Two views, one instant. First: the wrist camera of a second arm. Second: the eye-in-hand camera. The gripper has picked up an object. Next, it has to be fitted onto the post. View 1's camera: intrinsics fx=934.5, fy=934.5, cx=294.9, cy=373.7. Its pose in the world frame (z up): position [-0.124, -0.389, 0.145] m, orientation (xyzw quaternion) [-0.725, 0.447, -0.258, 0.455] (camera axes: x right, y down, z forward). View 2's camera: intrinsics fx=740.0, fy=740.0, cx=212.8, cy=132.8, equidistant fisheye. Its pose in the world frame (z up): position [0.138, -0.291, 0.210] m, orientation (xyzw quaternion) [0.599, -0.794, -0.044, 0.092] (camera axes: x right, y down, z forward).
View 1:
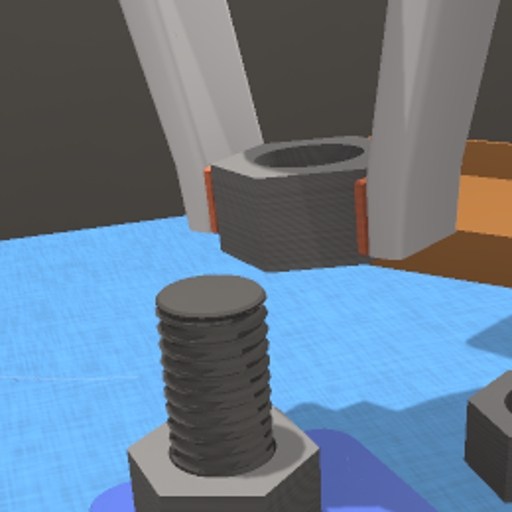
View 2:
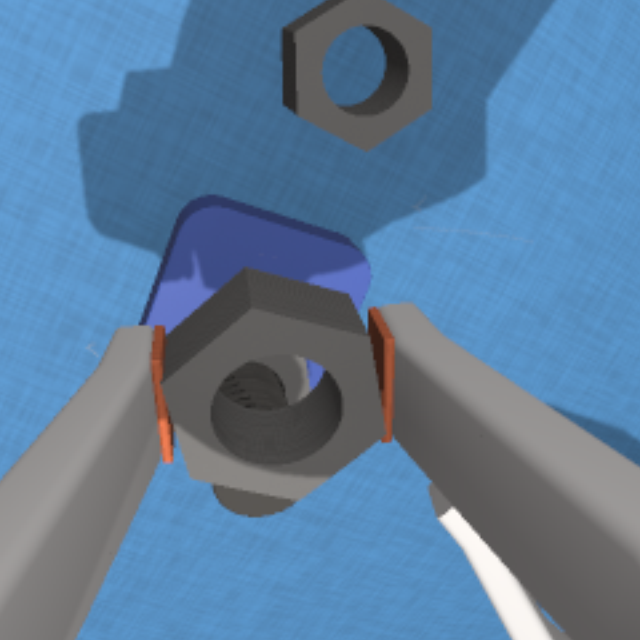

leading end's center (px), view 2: (268, 361)
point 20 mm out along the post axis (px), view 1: (202, 199)
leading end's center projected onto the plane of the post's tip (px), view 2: (266, 357)
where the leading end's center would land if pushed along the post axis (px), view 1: (316, 250)
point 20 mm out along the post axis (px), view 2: (276, 537)
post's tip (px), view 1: (210, 292)
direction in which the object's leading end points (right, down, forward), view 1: [0.09, 0.91, 0.41]

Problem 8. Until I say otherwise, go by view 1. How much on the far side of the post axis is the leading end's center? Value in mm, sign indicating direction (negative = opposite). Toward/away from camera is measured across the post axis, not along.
+23.2

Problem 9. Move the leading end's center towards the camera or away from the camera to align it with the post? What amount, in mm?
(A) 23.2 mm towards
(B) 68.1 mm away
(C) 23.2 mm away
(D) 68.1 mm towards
A
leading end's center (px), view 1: (316, 243)

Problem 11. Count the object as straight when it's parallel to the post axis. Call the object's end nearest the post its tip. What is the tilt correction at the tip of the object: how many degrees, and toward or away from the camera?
3° away from the camera

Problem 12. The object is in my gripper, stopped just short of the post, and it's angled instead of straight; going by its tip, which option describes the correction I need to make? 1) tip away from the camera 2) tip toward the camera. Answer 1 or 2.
1
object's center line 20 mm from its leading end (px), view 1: (309, 157)
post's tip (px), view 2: (262, 481)
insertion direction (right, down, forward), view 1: [0.03, 0.89, 0.45]
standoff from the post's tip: 1.7 mm
